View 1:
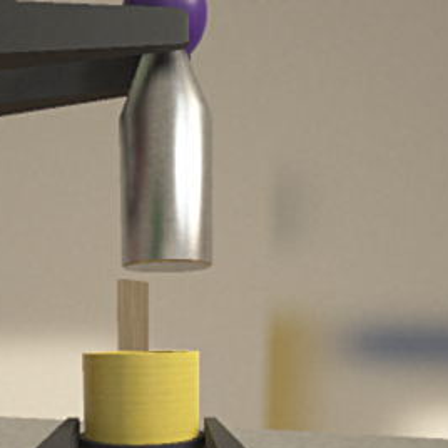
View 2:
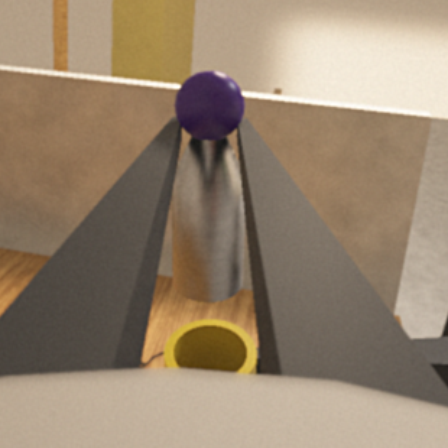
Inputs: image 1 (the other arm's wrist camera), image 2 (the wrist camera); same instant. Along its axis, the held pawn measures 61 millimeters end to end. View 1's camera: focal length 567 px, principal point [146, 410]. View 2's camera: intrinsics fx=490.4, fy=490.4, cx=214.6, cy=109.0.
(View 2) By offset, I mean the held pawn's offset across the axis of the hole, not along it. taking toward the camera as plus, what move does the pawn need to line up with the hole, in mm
+6.2 mm
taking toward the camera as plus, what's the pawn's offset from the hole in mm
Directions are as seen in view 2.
-6.2 mm
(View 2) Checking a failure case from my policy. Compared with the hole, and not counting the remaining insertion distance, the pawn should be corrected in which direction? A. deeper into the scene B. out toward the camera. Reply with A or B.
B
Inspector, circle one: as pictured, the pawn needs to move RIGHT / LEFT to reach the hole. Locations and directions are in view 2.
Right
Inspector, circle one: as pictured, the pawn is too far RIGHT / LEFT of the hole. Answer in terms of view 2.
Left
